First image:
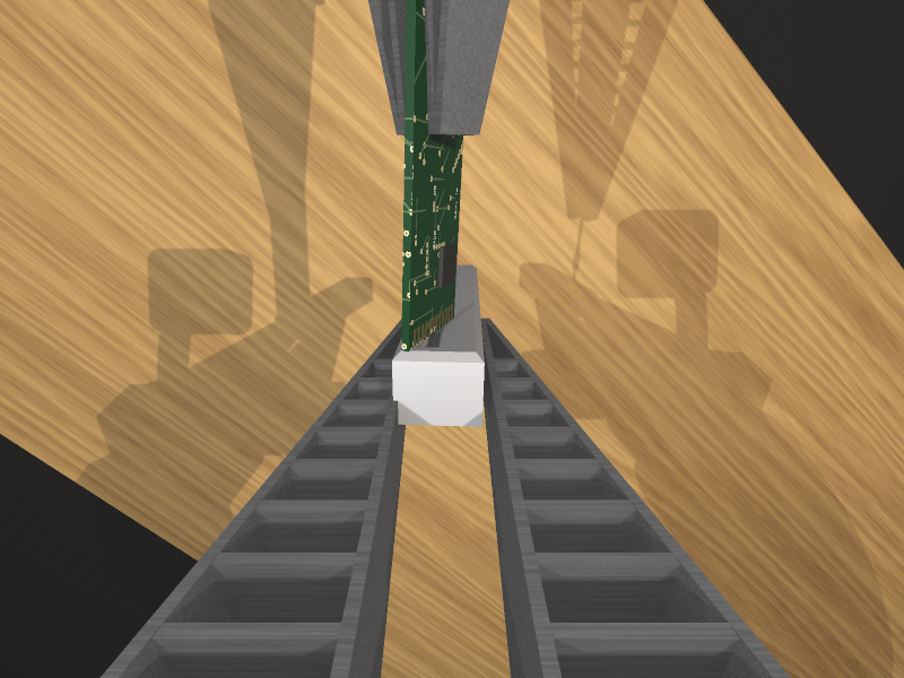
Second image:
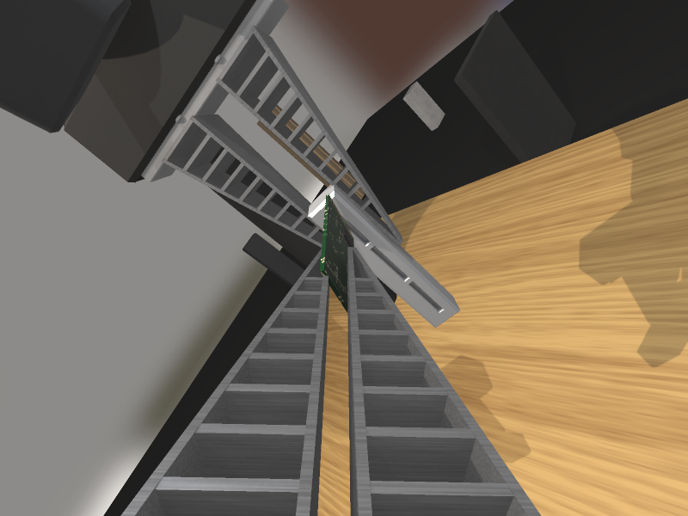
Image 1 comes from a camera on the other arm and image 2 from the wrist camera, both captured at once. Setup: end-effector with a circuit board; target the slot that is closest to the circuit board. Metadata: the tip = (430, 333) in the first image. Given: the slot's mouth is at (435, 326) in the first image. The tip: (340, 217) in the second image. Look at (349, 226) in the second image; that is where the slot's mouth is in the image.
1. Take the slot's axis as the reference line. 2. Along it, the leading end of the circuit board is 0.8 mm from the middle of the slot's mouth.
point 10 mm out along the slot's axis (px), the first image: (435, 284)
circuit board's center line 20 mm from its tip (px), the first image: (433, 241)
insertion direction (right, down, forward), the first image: [-0.01, 0.94, 0.33]
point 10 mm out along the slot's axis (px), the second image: (350, 235)
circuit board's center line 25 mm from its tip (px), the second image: (340, 241)
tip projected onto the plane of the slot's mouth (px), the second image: (340, 216)
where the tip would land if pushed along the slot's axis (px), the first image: (430, 336)

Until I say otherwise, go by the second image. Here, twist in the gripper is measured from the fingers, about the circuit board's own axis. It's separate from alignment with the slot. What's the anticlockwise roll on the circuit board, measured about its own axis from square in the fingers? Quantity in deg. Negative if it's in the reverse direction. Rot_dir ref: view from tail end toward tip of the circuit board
28

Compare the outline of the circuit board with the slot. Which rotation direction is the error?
Clockwise

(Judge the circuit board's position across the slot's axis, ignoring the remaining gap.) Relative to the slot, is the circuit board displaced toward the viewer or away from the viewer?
Toward the viewer

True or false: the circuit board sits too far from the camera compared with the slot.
False

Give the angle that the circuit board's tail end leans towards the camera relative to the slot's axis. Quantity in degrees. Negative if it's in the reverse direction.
-1

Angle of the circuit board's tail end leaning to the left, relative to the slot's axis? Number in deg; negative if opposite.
2

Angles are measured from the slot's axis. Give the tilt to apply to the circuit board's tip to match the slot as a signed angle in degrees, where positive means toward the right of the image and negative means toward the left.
-2°

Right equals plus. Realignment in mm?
4 mm

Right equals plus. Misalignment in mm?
-4 mm
